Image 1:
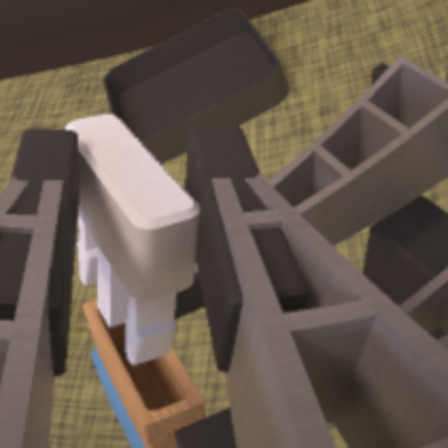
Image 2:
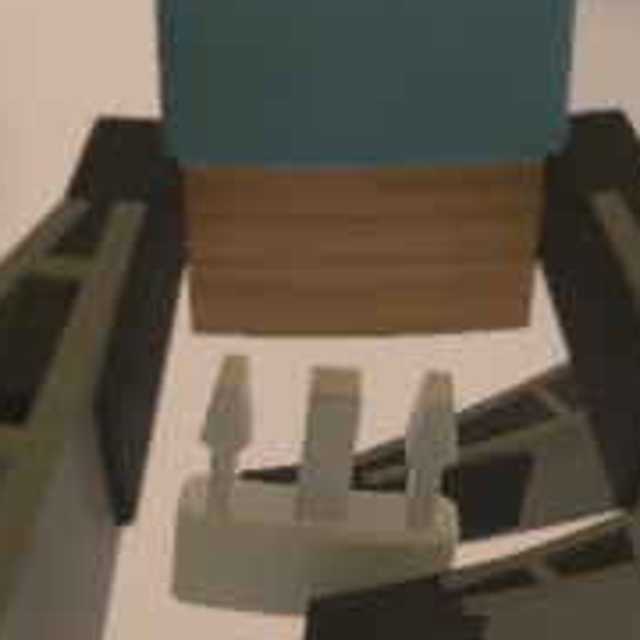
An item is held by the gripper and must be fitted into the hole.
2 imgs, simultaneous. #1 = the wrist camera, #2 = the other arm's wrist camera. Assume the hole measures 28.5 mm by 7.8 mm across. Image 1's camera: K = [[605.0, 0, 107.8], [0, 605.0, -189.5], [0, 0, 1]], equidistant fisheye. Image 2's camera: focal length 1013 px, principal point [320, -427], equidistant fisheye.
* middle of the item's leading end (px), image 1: [122, 313]
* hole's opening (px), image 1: [139, 351]
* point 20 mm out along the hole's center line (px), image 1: [127, 299]
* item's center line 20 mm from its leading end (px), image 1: [124, 238]
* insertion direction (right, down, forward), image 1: [0.13, 0.98, 0.16]
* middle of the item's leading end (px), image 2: [336, 380]
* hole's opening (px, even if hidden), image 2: [359, 301]
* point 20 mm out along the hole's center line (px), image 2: [356, 428]
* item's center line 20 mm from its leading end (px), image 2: [319, 509]
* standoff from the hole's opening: 12.8 mm
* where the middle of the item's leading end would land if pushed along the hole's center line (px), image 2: [337, 296]
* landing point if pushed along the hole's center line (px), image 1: [129, 345]
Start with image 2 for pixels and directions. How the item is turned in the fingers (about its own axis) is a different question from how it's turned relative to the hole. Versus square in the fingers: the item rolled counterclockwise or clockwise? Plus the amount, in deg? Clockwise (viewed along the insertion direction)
counterclockwise, 22.4°
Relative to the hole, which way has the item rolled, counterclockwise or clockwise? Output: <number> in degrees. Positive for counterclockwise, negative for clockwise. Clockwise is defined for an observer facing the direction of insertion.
2.7
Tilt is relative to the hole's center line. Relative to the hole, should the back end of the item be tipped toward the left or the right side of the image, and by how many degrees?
Toward the right side, 5.0 degrees
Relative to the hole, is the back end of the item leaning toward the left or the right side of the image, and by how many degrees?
Toward the left side, 5.0 degrees
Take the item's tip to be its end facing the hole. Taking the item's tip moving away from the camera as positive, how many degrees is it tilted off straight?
10.3°
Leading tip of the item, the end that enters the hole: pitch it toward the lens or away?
Toward the lens
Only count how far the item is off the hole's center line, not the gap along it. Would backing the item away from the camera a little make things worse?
Yes
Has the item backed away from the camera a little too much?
Yes
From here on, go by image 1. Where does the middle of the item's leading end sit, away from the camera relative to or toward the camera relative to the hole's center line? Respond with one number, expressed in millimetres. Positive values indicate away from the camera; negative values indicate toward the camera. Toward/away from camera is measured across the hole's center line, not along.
1.9
